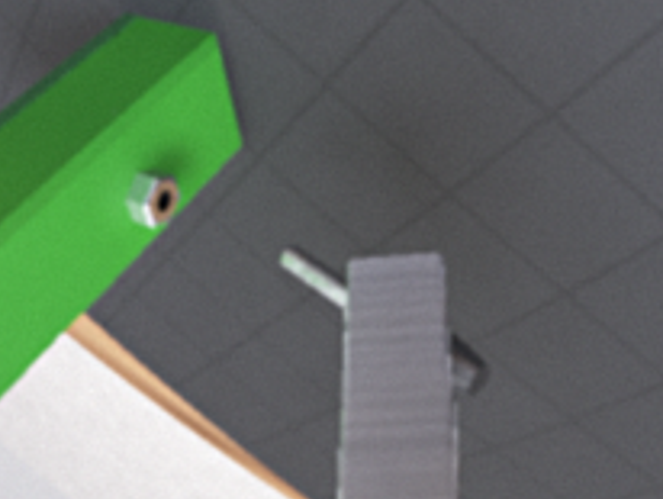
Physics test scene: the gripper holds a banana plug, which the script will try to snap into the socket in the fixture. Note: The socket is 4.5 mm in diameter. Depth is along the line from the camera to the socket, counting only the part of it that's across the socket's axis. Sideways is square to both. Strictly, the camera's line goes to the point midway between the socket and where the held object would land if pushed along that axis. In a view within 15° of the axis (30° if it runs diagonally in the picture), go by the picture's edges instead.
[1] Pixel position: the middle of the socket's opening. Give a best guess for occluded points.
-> (164, 201)
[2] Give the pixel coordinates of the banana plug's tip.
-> (288, 254)
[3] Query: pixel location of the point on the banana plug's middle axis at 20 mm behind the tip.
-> (371, 311)
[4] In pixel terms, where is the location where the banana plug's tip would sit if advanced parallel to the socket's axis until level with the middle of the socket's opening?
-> (163, 212)
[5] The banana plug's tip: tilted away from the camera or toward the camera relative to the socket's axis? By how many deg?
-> Away, 11°
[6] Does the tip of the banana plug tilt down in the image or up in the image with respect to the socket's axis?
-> Up
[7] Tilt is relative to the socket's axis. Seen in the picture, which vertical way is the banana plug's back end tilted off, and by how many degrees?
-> Down, 14°
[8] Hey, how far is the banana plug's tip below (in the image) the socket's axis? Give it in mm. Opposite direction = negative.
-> 2.0
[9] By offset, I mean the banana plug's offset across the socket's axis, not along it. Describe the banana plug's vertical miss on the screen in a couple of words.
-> Too far down
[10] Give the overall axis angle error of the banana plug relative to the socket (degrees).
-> 18°
